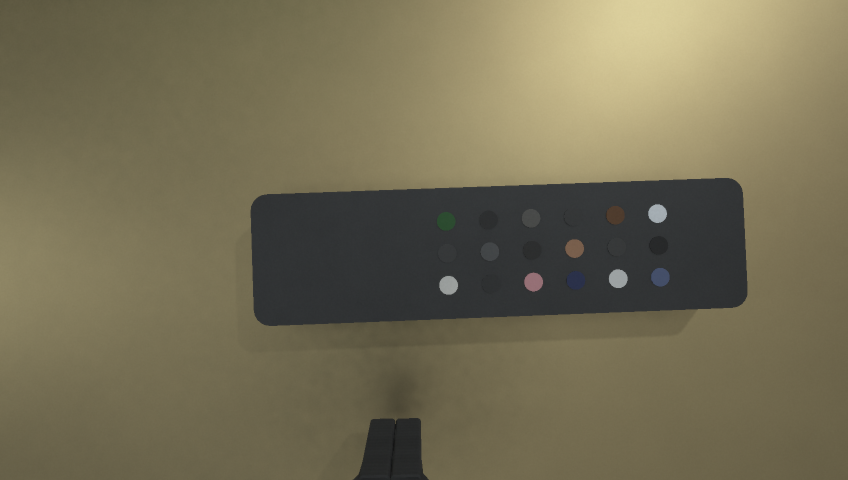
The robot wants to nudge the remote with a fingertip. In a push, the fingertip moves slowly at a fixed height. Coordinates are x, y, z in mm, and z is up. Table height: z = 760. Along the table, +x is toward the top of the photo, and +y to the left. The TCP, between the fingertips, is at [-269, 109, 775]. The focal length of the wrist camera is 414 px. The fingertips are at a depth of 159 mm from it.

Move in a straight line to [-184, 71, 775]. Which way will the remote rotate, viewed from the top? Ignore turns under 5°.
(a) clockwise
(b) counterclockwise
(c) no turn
a

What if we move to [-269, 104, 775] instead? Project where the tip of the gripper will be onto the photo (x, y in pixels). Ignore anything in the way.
[406, 433]

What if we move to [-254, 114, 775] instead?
[381, 394]
